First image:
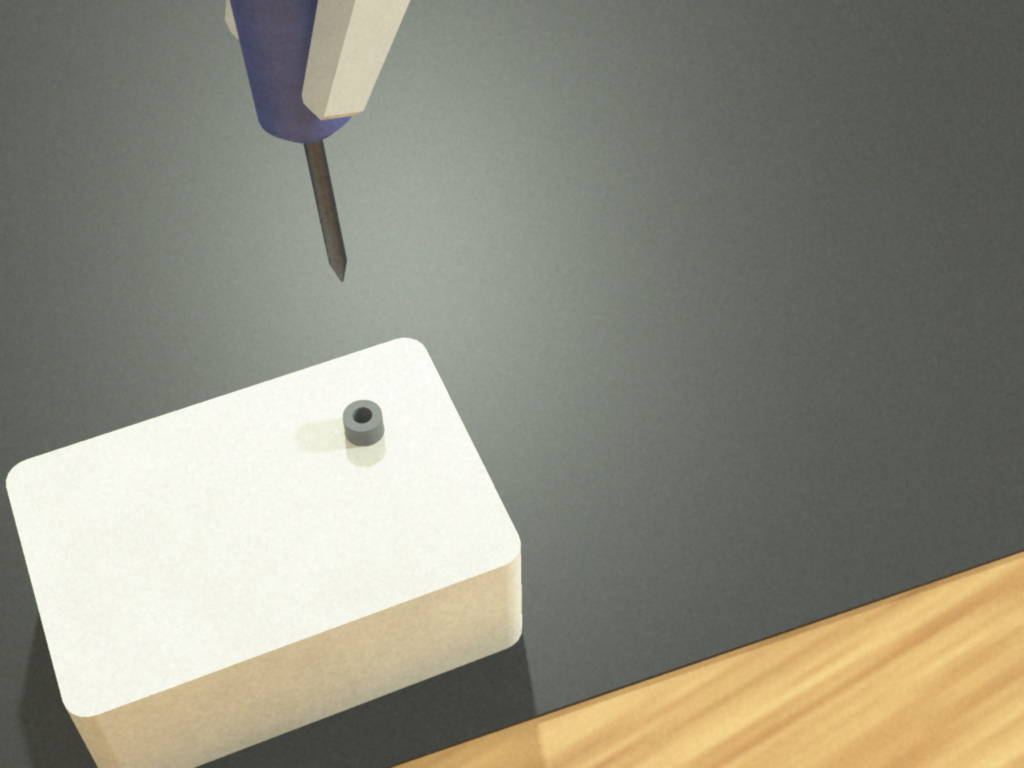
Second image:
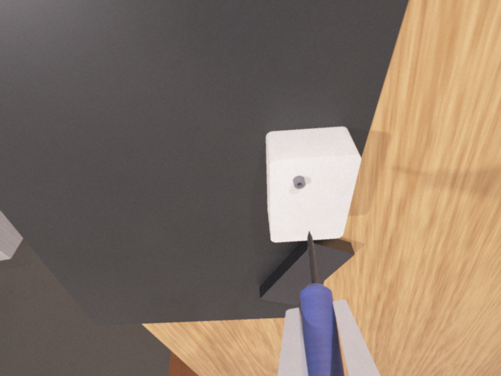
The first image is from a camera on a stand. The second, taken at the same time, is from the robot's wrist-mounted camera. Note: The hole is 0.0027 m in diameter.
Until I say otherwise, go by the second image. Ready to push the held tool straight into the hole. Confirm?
No. Tilt the held tool's tail end 5° right, pivoting on its tip. Then guide it straight in.
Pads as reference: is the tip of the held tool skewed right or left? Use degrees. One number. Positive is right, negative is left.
+5
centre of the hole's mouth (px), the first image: [362, 415]
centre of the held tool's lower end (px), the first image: [342, 281]
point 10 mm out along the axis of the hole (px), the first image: [355, 368]
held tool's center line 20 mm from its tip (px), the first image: [315, 152]
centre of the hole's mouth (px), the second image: [299, 184]
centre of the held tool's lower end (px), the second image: [309, 230]
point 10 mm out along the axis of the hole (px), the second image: [303, 200]
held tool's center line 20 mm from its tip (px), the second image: [314, 277]
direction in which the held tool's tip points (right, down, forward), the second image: [0.04, -0.71, 0.70]
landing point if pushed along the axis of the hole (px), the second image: [298, 184]
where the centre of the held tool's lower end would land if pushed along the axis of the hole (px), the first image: [361, 412]
